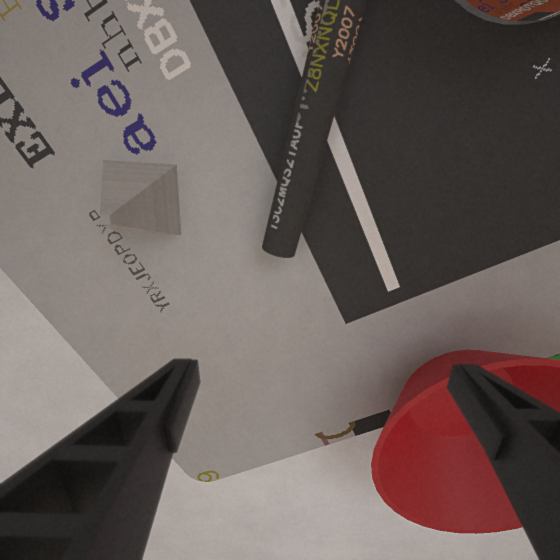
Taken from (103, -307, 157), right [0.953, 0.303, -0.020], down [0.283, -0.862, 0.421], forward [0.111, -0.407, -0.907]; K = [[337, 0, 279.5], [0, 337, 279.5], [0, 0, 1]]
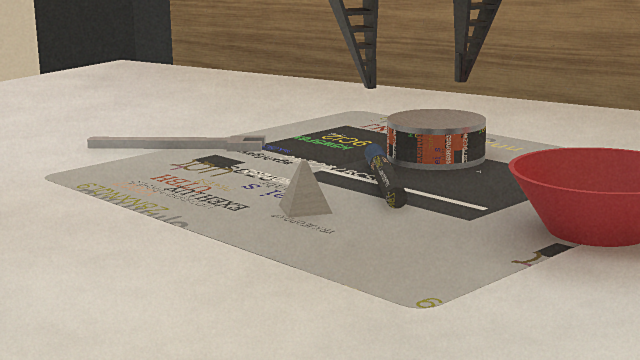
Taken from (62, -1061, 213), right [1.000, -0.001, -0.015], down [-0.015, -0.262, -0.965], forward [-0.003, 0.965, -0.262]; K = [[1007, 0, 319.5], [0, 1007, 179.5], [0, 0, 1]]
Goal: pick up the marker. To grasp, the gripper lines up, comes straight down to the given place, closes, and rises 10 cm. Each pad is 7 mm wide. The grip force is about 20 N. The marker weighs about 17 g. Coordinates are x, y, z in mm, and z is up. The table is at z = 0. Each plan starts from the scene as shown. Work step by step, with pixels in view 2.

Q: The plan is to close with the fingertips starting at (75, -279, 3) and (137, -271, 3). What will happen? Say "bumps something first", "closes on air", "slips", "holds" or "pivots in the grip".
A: Open fingertips: (339, 177) and (415, 173)
Their height above the table: 3 mm
Way in: clear.
The fingers overlap it by 14 mm from their tips.
Width at the pads: 16 mm
Once gripped, the pads press on it head-on.
Weight: about 17 g
Center of mass: (384, 173), 16 mm horizontally from the middle of where it's gripped
The pads can hold that.
Answer: holds

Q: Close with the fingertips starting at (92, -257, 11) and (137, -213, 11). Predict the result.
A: Open fingertips: (359, 159) and (408, 146)
Their height above the table: 11 mm
Way in: a finger hits the can at (406, 119).
Answer: A finger hits the can on the way in.
